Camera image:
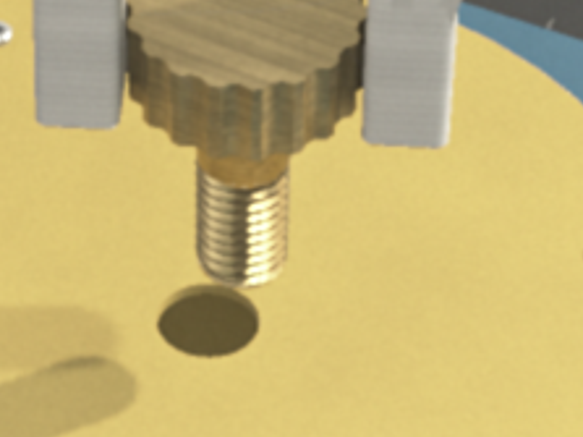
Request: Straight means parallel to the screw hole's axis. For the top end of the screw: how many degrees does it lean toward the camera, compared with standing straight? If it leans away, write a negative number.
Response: +4°
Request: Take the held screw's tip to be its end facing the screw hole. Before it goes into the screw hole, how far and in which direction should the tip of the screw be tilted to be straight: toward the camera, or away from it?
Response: 4° toward the camera
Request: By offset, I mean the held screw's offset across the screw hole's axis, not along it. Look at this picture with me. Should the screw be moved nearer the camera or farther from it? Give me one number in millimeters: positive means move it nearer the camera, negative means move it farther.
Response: -2.8 mm
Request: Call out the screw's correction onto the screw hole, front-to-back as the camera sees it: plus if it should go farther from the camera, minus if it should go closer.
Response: +2.8 mm
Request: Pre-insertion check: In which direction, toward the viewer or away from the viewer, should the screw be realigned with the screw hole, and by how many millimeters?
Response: Away from the viewer, 2.8 mm
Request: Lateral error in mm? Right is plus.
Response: 3.5 mm
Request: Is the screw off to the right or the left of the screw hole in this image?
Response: The right
